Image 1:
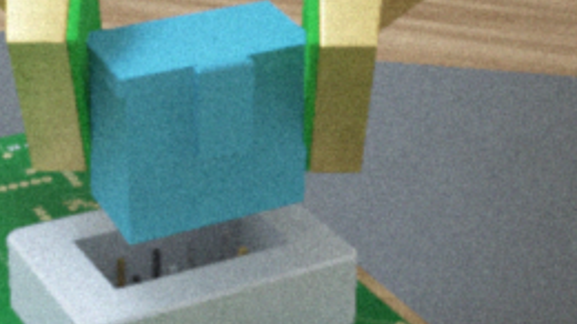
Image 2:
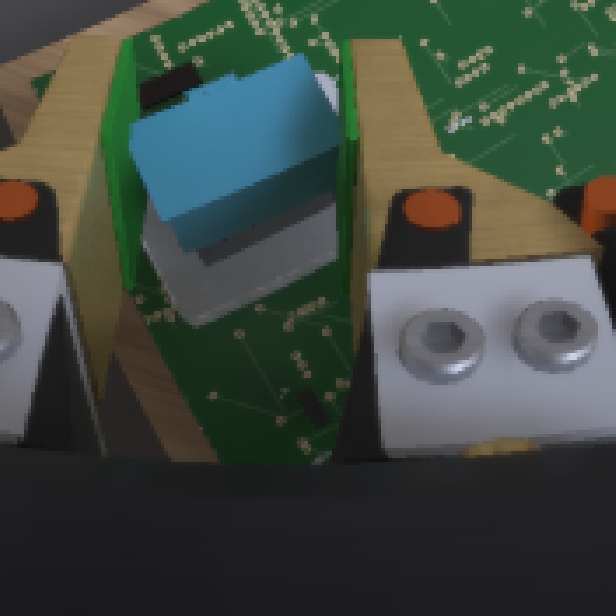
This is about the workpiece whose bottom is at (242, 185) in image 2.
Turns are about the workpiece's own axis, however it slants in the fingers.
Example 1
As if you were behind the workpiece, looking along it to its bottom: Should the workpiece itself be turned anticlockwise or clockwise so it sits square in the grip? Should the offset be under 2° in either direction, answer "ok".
clockwise
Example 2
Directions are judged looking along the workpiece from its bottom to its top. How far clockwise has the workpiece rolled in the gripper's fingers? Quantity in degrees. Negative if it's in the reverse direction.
+26
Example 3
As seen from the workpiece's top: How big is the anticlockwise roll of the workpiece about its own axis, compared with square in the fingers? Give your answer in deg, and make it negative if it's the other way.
+26
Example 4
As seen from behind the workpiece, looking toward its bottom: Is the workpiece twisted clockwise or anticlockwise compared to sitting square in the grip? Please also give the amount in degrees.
anticlockwise, 26°
